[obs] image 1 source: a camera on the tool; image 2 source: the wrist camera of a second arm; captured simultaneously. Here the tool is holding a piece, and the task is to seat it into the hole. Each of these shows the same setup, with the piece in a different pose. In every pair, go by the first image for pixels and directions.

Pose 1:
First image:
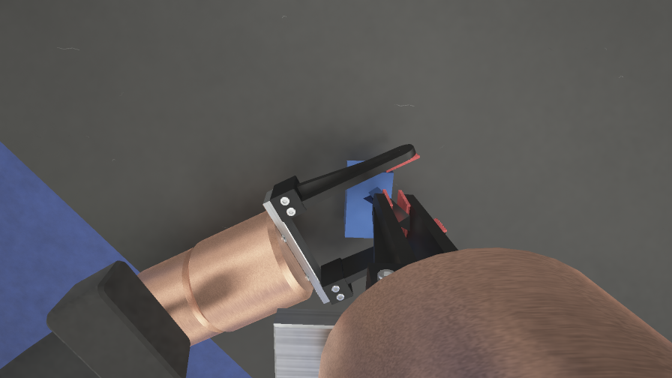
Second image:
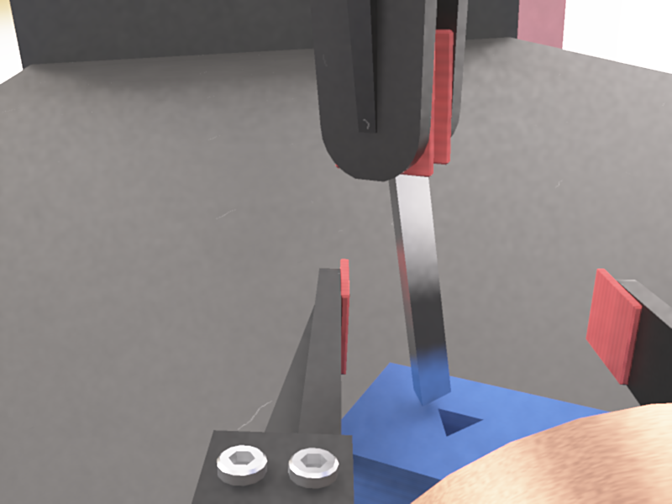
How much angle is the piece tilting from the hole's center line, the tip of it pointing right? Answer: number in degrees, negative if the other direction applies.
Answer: -6
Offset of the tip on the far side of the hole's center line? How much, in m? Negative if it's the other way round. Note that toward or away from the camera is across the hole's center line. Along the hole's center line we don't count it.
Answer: -0.005
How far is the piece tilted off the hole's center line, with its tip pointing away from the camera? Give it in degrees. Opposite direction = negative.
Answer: 7
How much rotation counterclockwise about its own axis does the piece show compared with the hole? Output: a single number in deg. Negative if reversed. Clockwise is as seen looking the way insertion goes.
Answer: 5
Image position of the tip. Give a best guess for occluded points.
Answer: (374, 192)
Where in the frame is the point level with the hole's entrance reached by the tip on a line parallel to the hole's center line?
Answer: (373, 190)

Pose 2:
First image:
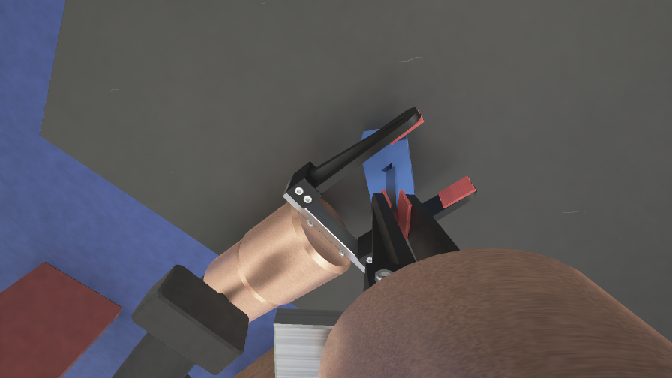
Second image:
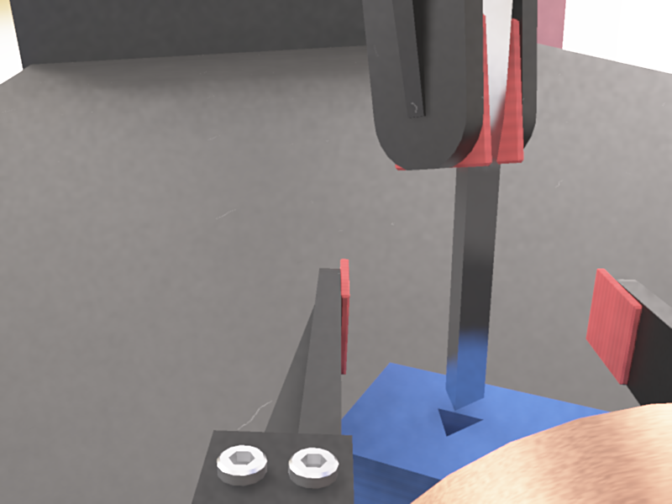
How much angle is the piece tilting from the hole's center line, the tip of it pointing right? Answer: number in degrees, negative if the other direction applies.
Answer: -2
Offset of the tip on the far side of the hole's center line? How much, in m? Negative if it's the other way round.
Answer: -0.001
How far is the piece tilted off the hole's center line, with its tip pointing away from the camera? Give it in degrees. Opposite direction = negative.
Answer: -1
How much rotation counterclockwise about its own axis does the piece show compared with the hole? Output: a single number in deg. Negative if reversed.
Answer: 2
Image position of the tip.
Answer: (392, 171)
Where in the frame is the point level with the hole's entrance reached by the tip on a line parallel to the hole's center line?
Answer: (392, 169)
